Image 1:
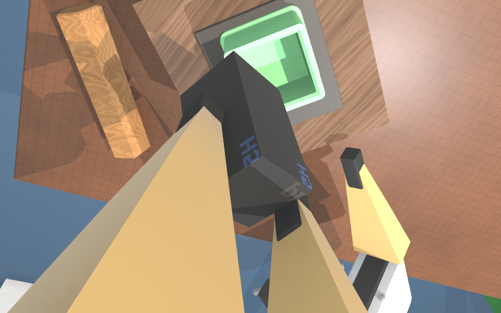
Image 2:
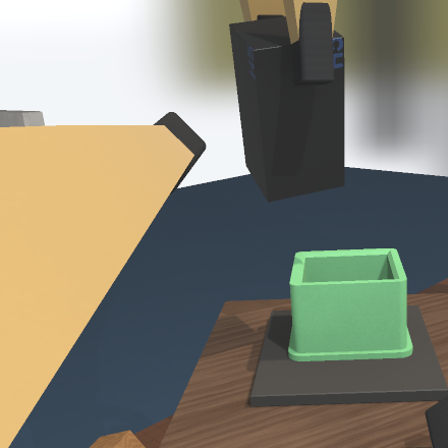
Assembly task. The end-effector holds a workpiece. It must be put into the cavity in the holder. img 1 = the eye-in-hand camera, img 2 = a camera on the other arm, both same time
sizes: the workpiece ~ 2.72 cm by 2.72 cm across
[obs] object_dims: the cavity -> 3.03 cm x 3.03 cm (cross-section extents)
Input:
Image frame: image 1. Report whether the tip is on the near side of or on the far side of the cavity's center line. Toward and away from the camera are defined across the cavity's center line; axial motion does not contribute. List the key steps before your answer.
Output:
Image 1: tip at (230, 92), cavity at (276, 76)
Image 2: tip at (293, 175), cavity at (347, 265)
Let g be the gap along the axis, d the offset away from image 1's camera, and s the offset to the right in image 1
s ≈ -19.7 mm
In image 1 it looks 1.0 mm out along the axis: 0.38 g + 0.91 d + 0.13 s = 1.0
In image 2 it looks 31.8 mm out along the axis: 0.95 g - 0.3 d - 0.06 s = 31.8
Solving: g = 29.6 mm, d = -8.4 mm
Answer: near side
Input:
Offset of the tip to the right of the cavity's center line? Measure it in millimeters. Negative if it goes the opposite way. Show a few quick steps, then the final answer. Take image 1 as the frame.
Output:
Tip at (230, 92), cavity at (276, 76)
Gap along the axis ≈ 29.4 mm
Pushed straight in, it lands at (230, 65)
Its miss has a component of 43.7 px left
Scale that way ≈ 2.22 px/mm
Offset = 43.7 / 2.22 = 19.7 mm
Answer: -19.7
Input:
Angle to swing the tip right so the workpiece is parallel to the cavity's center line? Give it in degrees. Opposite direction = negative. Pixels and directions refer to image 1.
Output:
5
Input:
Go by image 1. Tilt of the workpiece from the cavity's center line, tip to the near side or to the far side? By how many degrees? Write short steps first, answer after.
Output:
If it were straight, the workpiece would be seen about 24° from end-on
It's seen about 42° from end-on
Its back end leans 42 - 24 = 18° to the far side, so its tip points to the near side
Answer: near side, 18°
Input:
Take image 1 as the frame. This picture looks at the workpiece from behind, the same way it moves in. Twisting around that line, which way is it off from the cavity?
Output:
Counterclockwise.
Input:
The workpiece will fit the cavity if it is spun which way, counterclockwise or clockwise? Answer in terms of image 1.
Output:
clockwise
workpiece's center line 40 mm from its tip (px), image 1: (249, 174)
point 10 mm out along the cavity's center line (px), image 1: (278, 85)
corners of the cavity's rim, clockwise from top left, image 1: (232, 58), (297, 33), (316, 93), (256, 115)
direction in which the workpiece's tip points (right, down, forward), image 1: [-0.18, -0.76, 0.62]
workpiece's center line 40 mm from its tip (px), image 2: (286, 59)
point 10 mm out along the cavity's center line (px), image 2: (346, 237)
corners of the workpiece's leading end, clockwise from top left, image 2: (245, 166), (316, 152), (344, 186), (267, 202)
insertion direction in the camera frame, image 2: [0.04, 0.94, 0.35]
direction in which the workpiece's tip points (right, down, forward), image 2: [0.02, 0.77, 0.64]
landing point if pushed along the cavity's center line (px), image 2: (298, 256)
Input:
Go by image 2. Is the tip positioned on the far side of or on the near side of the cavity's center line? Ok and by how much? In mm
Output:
far side, 13.2 mm
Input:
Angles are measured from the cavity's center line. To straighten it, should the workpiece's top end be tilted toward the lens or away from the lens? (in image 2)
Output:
Away from the lens, 19 degrees.
